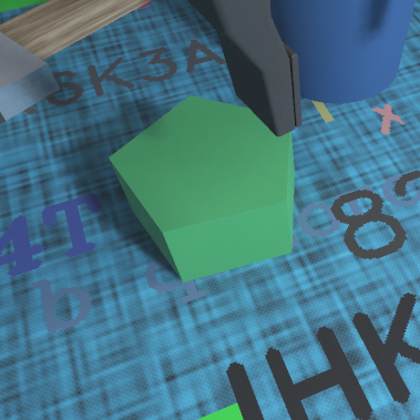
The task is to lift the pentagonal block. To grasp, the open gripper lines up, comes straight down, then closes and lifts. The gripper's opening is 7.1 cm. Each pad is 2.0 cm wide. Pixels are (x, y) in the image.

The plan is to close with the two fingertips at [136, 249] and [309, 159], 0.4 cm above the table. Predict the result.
It's held firmly, and lifts cleanly.
